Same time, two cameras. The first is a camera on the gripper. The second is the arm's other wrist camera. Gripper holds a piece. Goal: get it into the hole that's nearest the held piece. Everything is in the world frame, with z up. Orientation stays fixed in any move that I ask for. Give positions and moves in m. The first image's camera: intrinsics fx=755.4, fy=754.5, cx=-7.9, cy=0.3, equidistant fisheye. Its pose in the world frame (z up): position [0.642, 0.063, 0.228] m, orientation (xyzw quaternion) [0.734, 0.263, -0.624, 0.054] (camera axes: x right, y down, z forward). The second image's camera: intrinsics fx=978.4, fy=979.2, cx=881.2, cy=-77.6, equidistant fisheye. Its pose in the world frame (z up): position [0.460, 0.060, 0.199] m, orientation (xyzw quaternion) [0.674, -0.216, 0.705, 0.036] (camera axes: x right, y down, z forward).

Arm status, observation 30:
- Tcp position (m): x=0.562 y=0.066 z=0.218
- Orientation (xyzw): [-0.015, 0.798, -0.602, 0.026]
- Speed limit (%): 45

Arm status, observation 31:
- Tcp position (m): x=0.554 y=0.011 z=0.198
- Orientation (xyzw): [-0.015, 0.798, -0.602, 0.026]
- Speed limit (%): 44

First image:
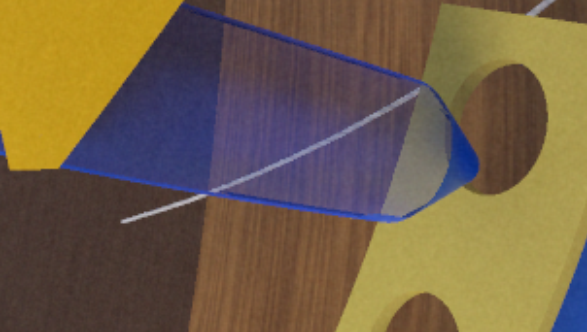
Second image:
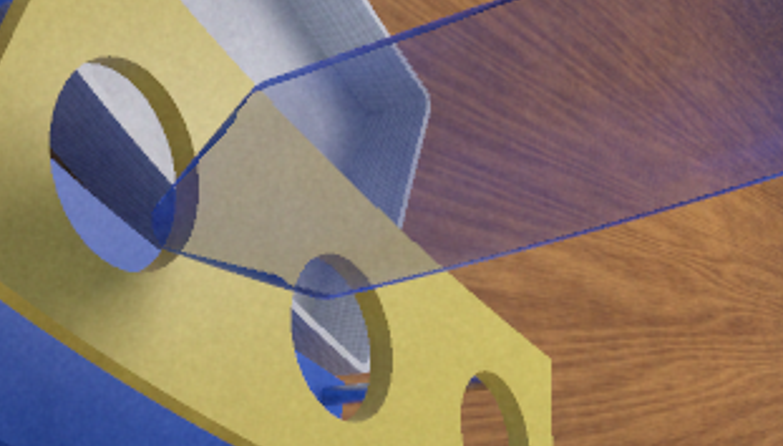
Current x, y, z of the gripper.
x=0.554 y=0.011 z=0.198
